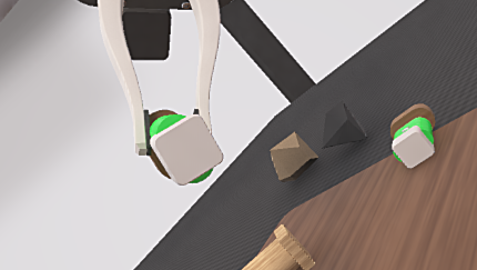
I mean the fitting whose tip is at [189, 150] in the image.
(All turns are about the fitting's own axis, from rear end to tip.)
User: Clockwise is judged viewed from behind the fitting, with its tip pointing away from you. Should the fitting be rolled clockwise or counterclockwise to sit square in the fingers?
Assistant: counterclockwise

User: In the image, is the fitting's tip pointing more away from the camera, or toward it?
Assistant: toward
